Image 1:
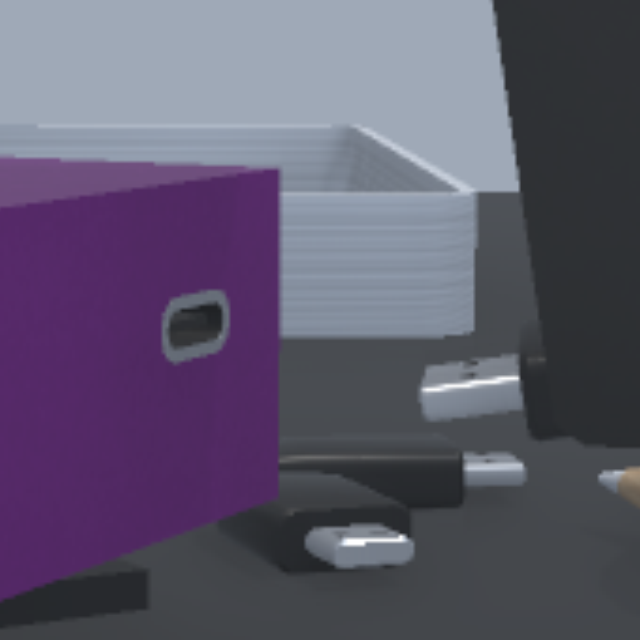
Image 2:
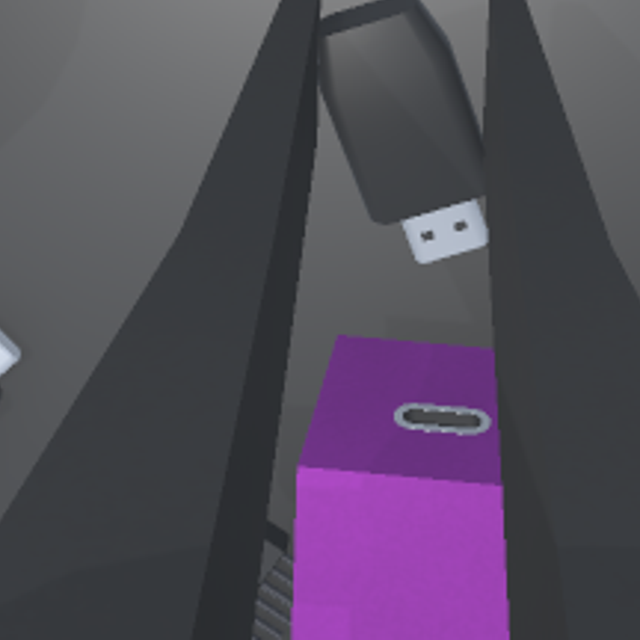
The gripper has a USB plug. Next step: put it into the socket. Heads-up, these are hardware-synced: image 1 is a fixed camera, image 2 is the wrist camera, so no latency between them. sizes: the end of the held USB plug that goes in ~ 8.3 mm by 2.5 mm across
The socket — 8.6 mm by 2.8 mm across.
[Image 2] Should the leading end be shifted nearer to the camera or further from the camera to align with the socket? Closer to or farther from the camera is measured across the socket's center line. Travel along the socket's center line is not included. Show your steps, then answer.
Image 2: leading end at (453, 249), socket at (442, 418)
Image 1: leading end at (424, 394), socket at (195, 325)
Let g be the gap along the axis, d the offset away from image 2's camera, and s the offset to the right in image 2
s ≈ 0.3 mm
In image 2 it looks 16.8 mm out along the axis: 0.84 g + 0.55 d = 16.8
In image 1 it looks 3.7 mm across the axis (down is positive): 0.98 d + 0.21 s = 3.7
Solving: g = 17.6 mm, d = 3.7 mm
Answer: Nearer

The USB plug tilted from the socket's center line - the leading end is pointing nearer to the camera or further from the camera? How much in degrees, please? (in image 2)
8° further

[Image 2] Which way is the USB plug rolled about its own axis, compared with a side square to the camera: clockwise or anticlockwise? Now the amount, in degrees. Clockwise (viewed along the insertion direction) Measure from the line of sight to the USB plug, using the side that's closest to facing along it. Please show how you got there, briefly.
Across its leading end, its midline runs from (416, 260) to (489, 238)
Square to the camera, that would run from (417, 264) to (488, 235)
So it's rolled about 10° clockwise
Answer: 10° clockwise

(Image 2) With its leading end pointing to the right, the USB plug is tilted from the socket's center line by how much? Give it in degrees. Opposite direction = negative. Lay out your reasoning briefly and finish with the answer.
Leading end at (453, 249)
20 mm back along its center line: (395, 92)
If it were straight, that would be at (462, 73)
The difference has a component of 65.7 px to the left
At about 9.6 px/mm, that's 65.7 / 9.6 = 6.8 mm
Its rear end leans asin(6.8 / 20) = 20° that way, so its leading end points to the right
Answer: 20
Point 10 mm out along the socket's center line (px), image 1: (323, 333)
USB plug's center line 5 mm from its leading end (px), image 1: (496, 384)
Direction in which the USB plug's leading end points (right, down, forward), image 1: [-0.99, 0.14, 0.09]
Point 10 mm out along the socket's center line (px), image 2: (446, 333)
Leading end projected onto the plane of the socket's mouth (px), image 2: (445, 398)
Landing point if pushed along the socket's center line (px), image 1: (195, 377)

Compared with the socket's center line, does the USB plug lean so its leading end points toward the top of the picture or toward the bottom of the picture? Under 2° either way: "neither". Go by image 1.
Down
